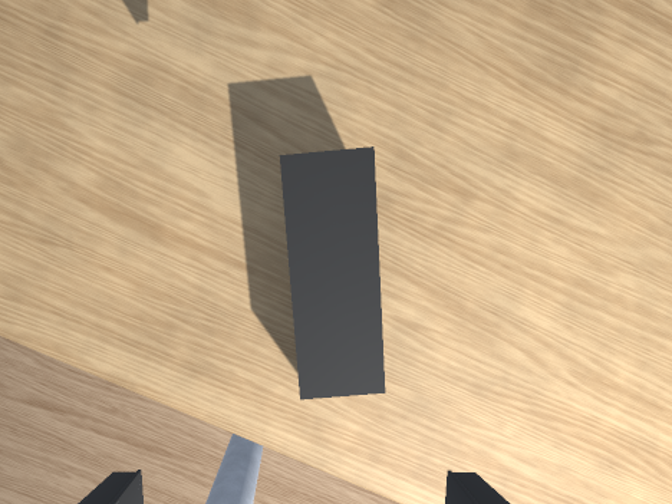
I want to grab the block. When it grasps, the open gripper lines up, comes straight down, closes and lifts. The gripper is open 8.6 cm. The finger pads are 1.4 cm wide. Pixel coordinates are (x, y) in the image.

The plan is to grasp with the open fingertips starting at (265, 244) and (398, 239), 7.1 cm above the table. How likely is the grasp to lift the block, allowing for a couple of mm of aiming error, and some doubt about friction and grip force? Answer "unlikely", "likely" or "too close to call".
unlikely
